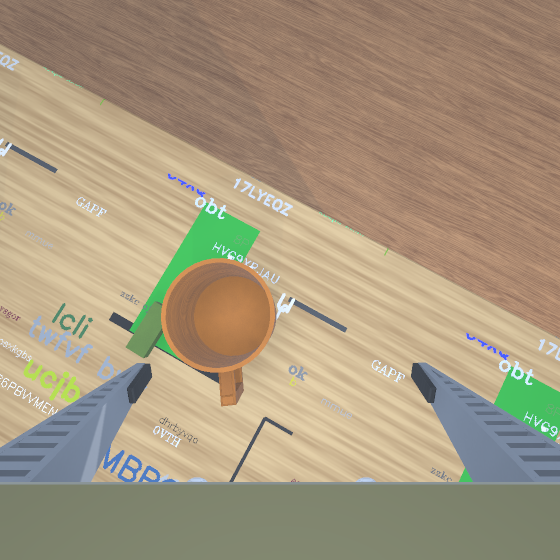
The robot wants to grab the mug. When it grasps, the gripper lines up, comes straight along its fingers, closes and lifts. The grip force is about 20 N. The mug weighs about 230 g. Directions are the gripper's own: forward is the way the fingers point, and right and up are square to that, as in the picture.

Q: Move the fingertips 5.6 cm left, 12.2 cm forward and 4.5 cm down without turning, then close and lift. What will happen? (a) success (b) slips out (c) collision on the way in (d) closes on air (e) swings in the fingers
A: a

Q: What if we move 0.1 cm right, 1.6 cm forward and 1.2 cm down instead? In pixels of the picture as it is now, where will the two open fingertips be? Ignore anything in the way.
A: [169, 372] and [397, 372]

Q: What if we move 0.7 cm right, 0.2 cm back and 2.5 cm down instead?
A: [172, 422] and [421, 422]

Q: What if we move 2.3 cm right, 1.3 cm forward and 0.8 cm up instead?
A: [212, 336] and [453, 336]

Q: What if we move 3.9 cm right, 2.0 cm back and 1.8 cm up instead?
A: [237, 359] and [556, 359]

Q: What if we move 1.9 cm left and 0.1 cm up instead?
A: [105, 368] and [365, 368]

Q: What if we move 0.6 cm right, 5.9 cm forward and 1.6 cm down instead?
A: [201, 336] and [379, 336]

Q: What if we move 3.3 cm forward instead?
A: [176, 333] and [386, 332]

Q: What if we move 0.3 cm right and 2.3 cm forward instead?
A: [175, 343] and [398, 342]
